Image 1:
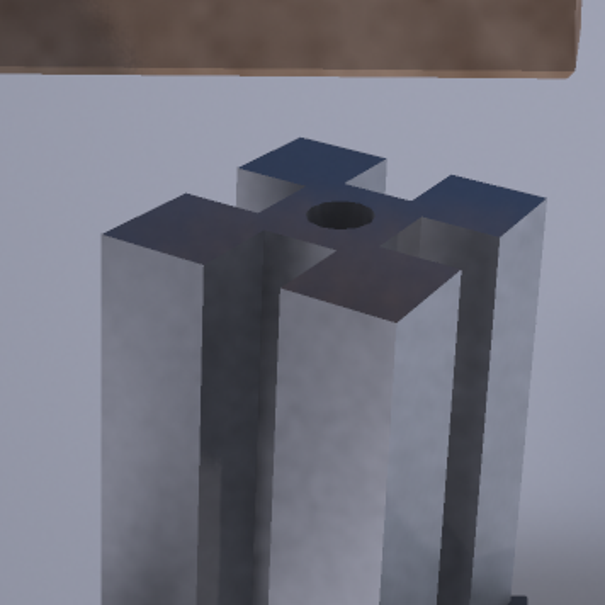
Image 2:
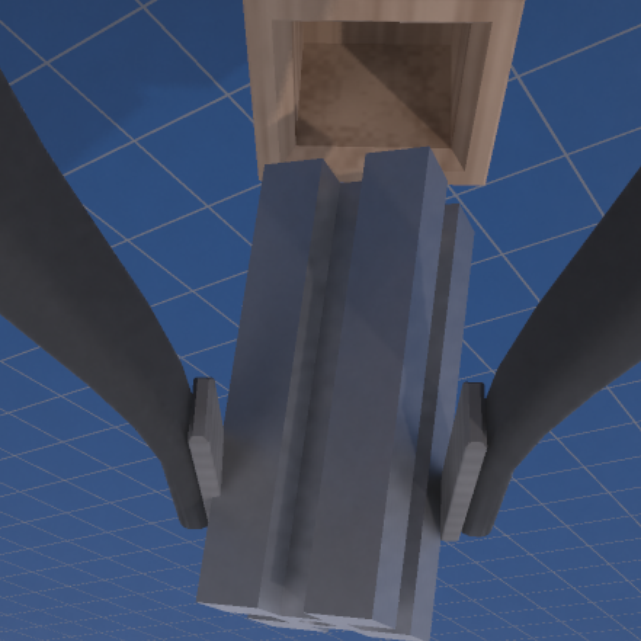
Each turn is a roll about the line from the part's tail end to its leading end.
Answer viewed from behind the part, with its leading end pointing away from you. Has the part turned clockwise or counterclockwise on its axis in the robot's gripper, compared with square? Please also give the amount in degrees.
22° counterclockwise

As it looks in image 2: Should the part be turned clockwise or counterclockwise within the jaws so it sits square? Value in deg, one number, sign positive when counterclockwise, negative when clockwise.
-22

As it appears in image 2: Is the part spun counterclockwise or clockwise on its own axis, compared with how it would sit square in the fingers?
counterclockwise

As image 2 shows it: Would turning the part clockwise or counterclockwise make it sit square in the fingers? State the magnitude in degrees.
22° clockwise
